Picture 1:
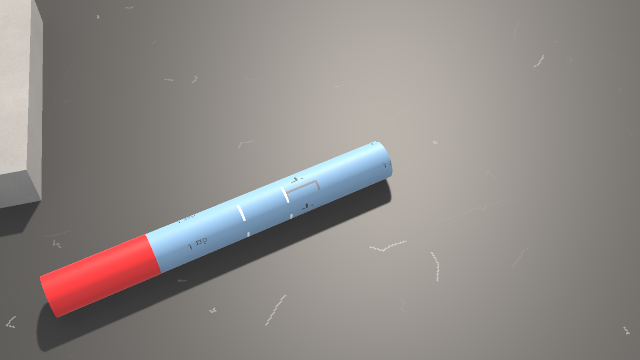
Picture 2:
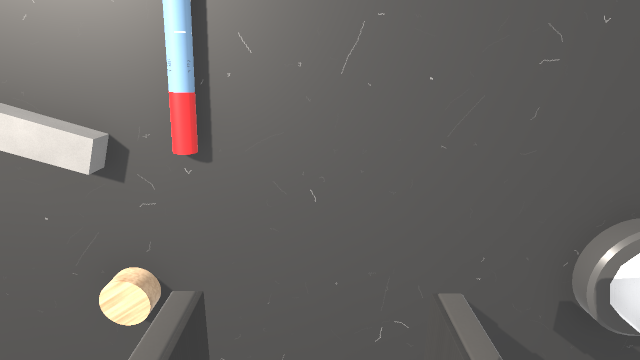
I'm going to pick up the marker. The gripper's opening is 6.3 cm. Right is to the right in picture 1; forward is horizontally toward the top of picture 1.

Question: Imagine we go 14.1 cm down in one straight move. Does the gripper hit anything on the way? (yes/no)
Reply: no
